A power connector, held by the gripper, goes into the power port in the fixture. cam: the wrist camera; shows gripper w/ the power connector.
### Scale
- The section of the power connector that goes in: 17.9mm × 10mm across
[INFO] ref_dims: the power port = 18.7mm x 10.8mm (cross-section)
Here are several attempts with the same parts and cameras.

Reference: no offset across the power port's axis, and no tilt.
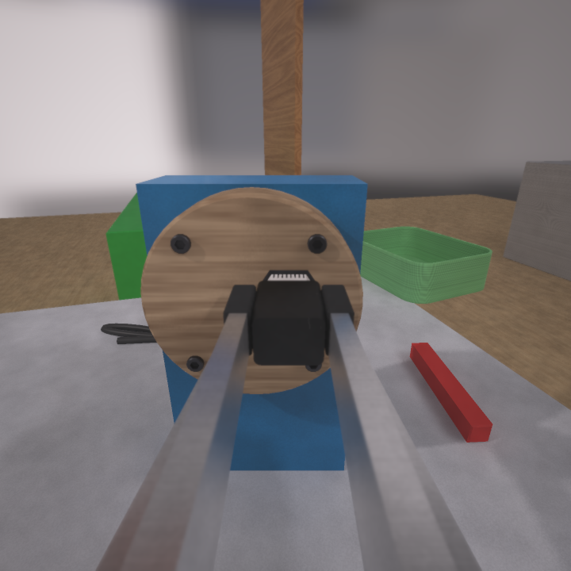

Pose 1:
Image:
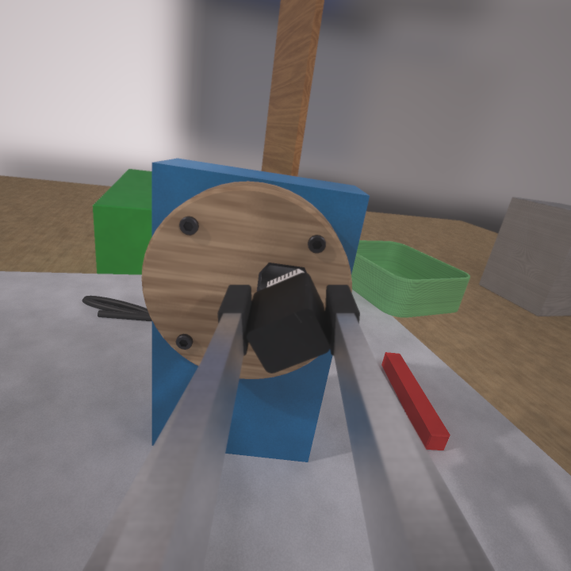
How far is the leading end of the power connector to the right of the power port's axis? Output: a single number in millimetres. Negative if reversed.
1.7
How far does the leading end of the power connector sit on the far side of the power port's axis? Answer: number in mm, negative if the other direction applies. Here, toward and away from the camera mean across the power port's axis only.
-0.9

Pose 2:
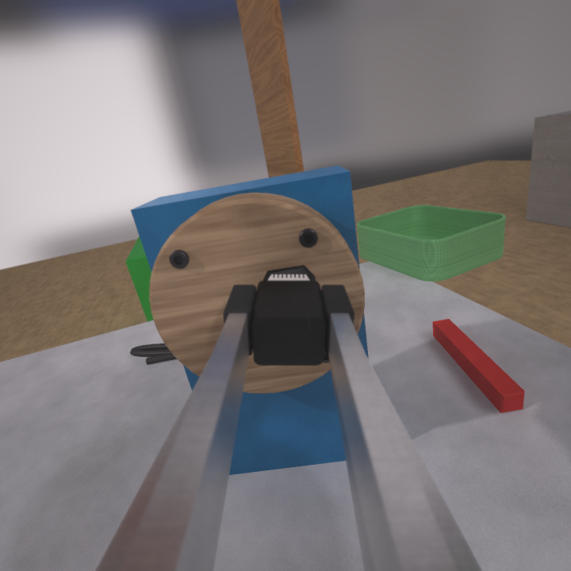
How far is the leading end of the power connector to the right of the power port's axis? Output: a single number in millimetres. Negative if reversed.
0.1
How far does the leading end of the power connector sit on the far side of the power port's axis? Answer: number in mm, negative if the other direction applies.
-0.2

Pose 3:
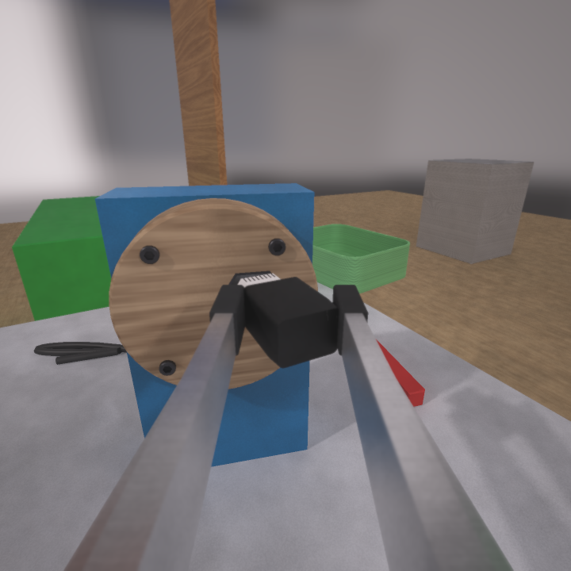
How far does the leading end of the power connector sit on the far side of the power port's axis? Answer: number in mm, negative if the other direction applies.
-5.4

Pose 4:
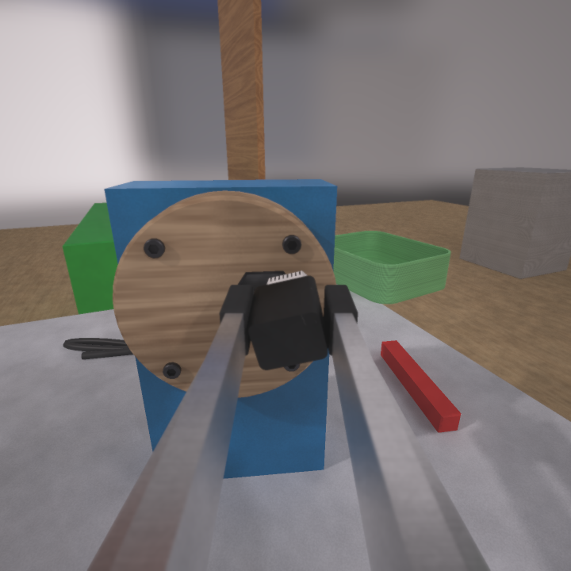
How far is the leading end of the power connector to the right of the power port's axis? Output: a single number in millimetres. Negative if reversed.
8.8

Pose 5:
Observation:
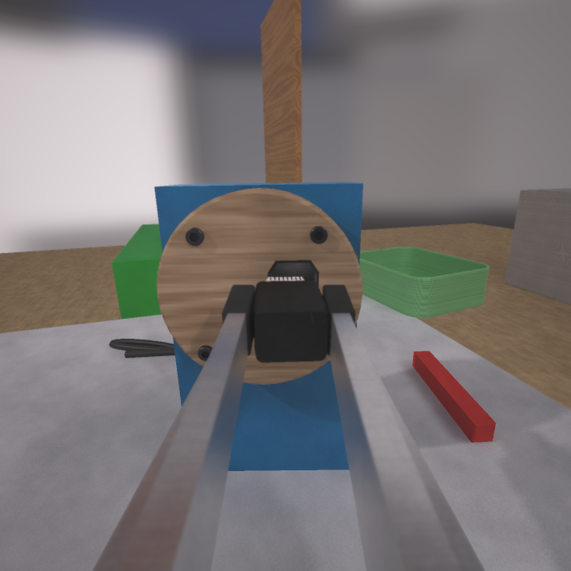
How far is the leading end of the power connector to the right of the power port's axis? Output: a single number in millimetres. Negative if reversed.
-3.2
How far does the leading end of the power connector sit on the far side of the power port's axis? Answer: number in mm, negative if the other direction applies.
2.0

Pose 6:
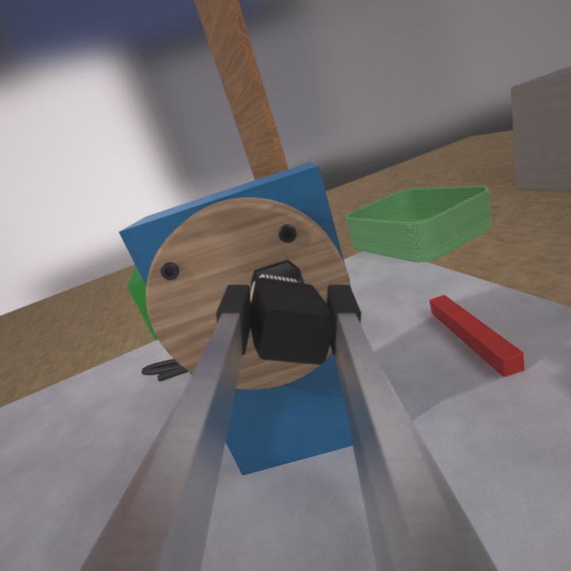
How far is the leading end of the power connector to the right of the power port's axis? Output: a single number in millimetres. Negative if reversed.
-0.1
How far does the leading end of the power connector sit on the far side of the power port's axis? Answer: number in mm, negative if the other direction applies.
-0.3

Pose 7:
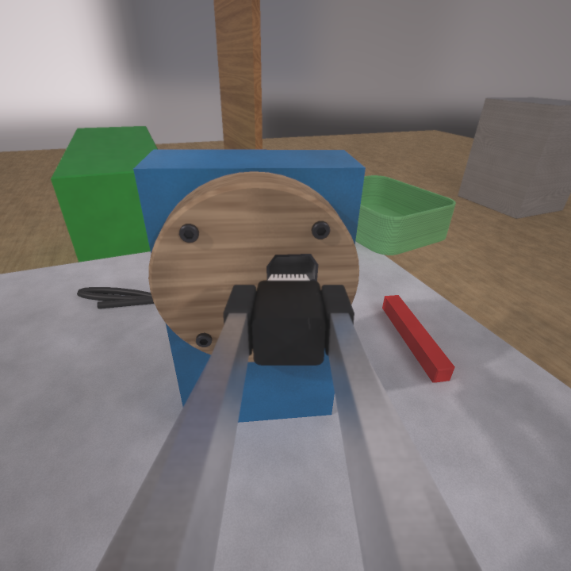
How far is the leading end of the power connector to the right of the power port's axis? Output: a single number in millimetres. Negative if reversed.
-3.0
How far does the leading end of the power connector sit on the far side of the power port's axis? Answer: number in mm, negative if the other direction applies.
0.6
